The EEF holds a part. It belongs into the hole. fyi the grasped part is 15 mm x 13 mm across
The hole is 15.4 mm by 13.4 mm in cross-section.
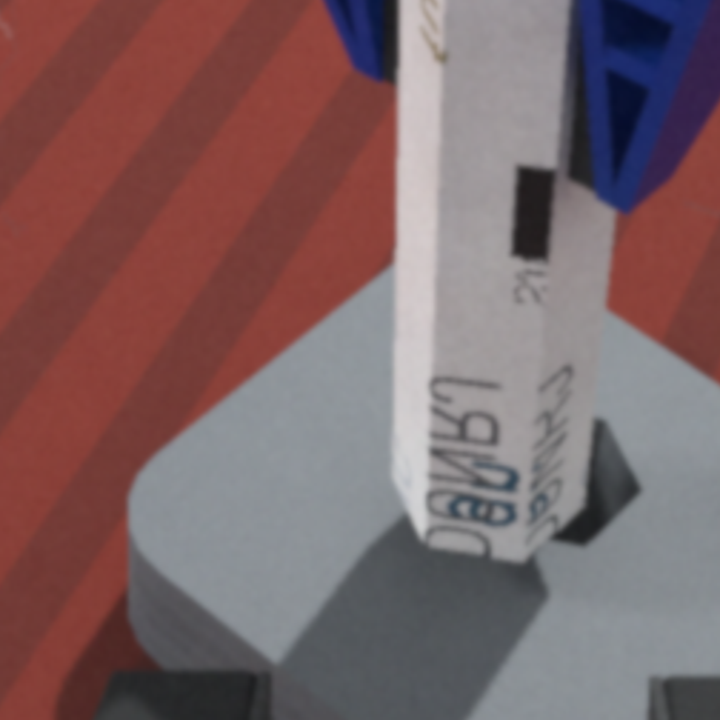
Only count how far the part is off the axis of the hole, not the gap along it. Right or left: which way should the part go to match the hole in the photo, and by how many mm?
Right, 4 mm
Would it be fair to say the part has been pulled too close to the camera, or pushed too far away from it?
pulled
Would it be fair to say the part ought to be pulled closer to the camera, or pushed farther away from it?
pushed
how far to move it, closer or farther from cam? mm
farther, 7 mm
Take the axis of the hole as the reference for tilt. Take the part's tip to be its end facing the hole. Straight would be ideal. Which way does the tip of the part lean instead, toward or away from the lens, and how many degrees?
Toward the lens, 4°
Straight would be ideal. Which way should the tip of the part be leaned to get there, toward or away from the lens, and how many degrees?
Away from the lens, 4°
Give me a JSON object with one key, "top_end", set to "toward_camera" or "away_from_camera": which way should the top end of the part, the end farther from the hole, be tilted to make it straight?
{"top_end": "toward_camera"}
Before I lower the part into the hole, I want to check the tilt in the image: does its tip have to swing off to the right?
No
